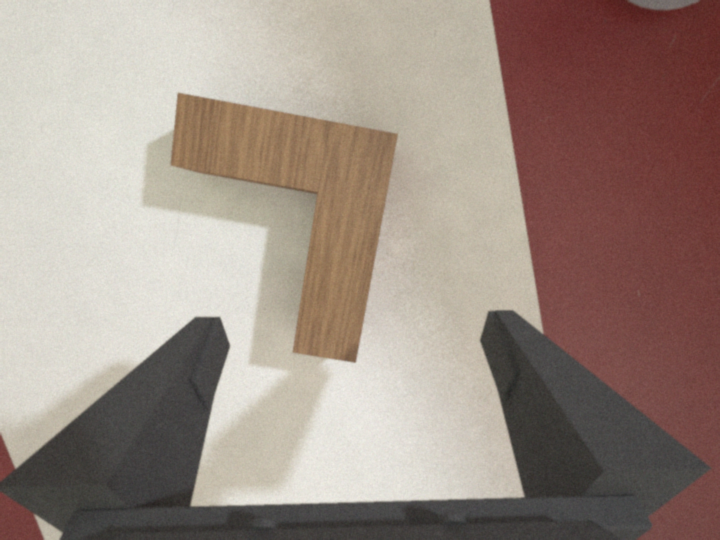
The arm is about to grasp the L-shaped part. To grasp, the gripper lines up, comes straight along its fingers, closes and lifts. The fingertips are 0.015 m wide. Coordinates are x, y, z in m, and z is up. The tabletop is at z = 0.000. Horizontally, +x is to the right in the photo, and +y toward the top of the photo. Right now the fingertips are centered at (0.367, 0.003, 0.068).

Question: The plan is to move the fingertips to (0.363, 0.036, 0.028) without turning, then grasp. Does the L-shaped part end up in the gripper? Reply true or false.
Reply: true

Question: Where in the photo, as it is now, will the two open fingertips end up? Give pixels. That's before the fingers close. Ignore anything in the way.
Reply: (243, 228) and (444, 224)

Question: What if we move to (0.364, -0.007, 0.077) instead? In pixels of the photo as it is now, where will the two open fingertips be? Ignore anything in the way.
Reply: (207, 368) and (480, 362)

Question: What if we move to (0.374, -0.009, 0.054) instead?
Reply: (257, 350) and (486, 345)

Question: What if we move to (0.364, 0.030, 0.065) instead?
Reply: (214, 250) and (475, 245)

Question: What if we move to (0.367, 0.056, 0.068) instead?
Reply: (217, 165) and (492, 160)

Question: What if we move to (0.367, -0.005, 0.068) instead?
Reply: (227, 352) and (482, 346)

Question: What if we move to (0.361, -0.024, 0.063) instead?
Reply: (218, 398) and (458, 392)

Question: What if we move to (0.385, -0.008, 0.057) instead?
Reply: (285, 349) and (517, 344)

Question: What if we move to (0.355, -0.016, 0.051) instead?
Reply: (212, 365) and (435, 359)
